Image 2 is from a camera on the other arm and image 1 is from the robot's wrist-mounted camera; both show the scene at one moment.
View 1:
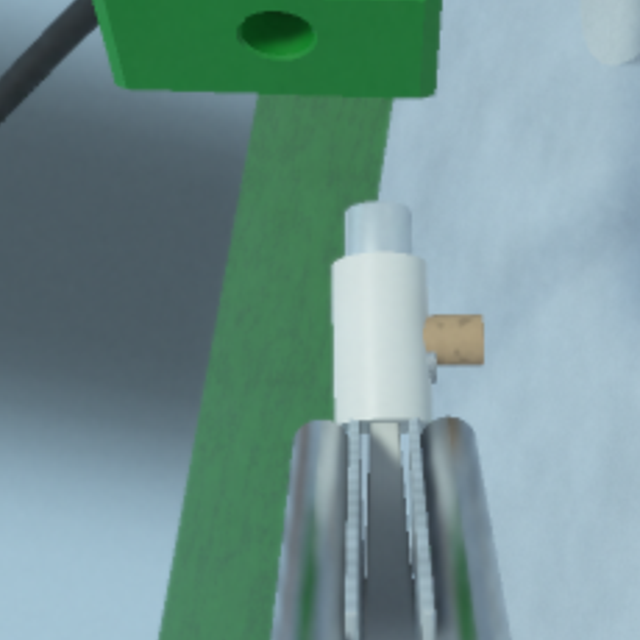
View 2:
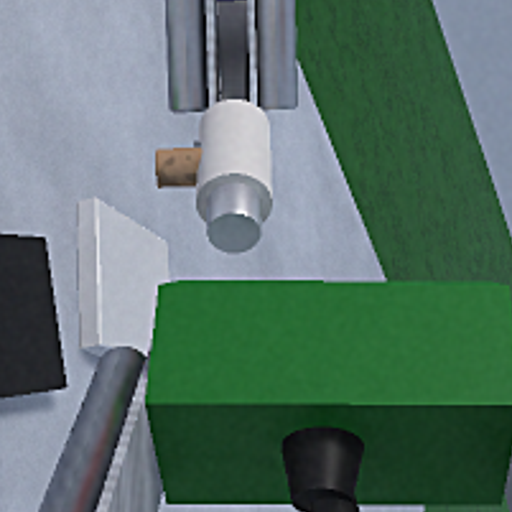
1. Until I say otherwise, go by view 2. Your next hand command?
Swing the held part's tail end 3° right and 12° toward the camera, pivoting on its tip. Shift the held part 11 mm right and 7 mm toward the camera. Then guide it straight in.
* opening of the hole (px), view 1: [276, 36]
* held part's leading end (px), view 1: [377, 211]
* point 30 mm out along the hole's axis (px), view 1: [253, 291]
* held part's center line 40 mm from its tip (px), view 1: [389, 616]
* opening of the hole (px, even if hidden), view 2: [324, 316]
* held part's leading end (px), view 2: [234, 233]
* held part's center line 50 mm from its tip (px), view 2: [234, 23]
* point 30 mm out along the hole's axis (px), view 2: [327, 117]
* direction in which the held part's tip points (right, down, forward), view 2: [0.06, 0.59, -0.80]
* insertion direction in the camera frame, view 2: [-0.01, 0.75, -0.66]
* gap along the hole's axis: 17 mm
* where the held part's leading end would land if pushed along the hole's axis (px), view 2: [225, 350]
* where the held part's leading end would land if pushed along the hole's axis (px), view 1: [383, 77]
